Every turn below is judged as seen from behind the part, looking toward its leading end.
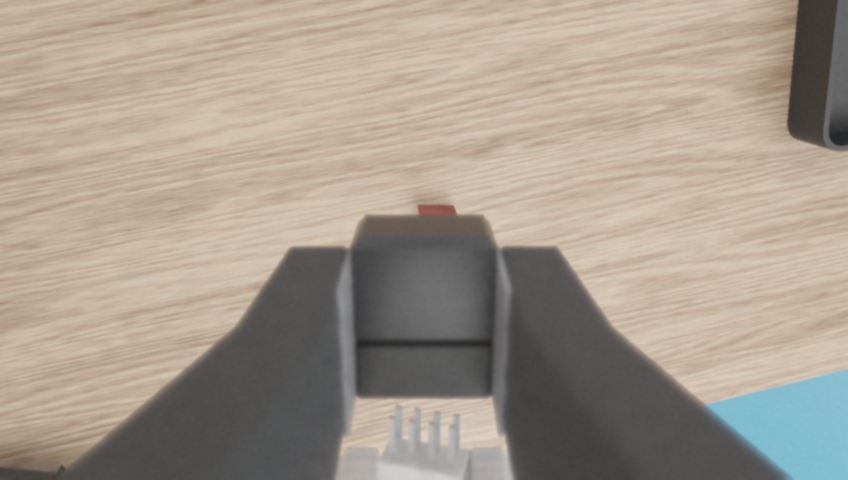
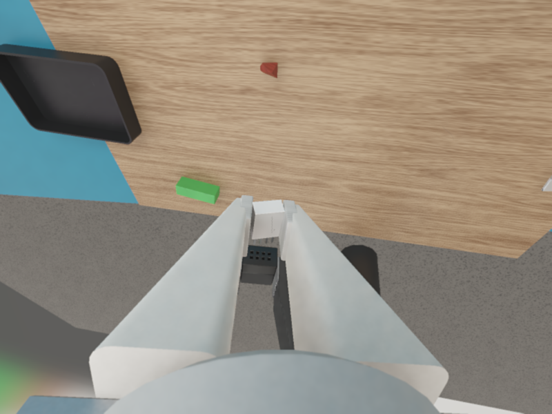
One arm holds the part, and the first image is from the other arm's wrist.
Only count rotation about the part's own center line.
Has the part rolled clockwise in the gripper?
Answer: No
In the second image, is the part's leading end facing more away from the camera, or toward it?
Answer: Away
